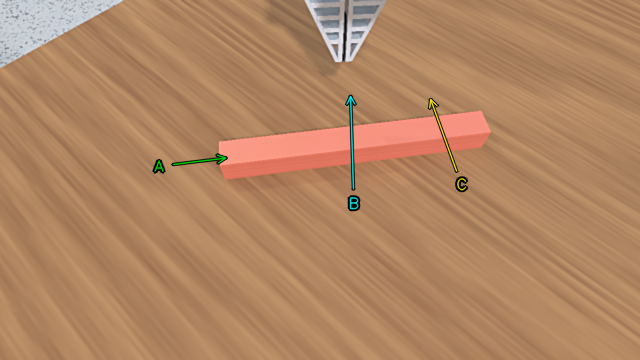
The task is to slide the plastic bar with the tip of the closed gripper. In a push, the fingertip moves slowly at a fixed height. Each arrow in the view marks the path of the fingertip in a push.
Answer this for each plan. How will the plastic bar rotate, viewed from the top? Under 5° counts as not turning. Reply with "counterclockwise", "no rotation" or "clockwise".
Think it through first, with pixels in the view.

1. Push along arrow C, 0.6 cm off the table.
Center of mass: (355, 144)
Path: (456, 171) to (430, 99)
Looking along the push, its line passes 6.8 cm right of the center of mass.
Pushing on the right turns it counterclockwise.
Answer: counterclockwise
